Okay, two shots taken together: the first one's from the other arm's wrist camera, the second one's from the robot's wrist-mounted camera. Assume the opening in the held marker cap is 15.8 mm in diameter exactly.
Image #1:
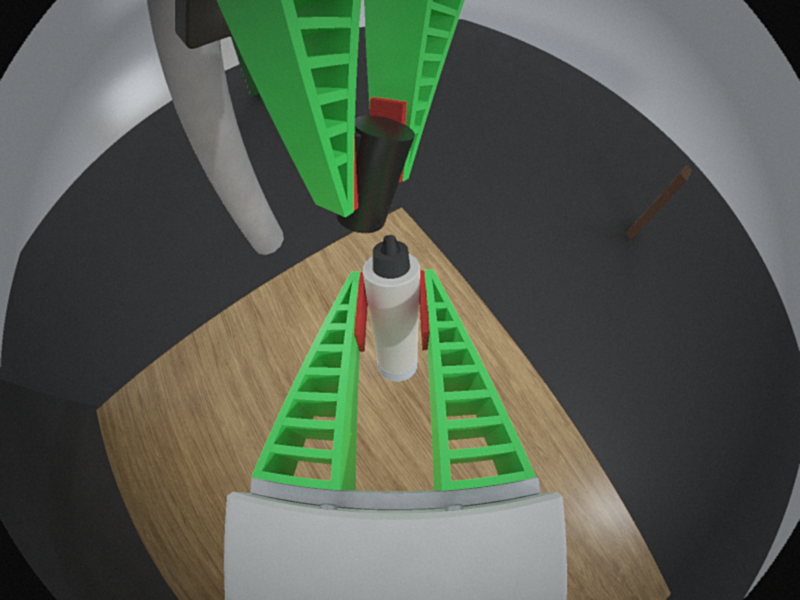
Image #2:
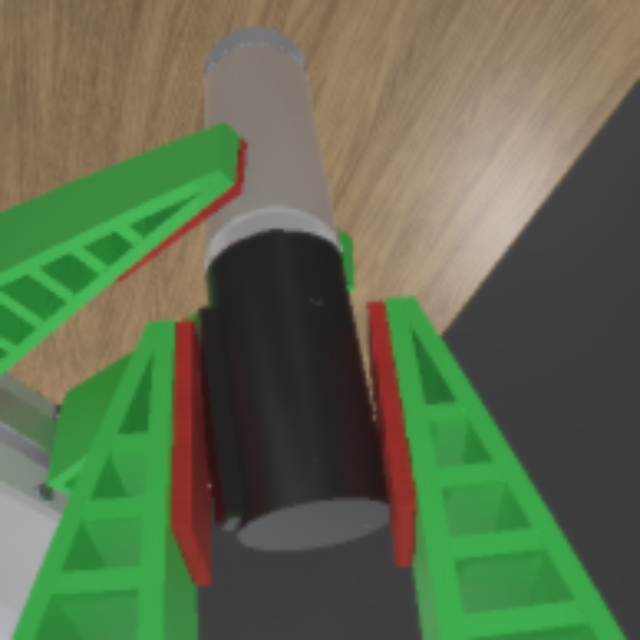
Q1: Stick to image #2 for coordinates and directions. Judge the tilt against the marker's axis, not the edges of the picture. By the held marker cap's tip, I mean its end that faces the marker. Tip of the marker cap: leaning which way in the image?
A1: Left

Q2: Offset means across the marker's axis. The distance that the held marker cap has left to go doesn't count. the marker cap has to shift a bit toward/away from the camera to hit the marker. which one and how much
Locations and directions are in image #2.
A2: away, 13.9 mm

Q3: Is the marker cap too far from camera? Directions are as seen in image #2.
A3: No

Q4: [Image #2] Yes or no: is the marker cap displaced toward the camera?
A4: Yes

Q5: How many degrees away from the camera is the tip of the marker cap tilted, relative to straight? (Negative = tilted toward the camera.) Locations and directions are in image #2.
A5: -20°

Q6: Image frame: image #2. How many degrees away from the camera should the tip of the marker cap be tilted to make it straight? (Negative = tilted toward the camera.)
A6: 20°
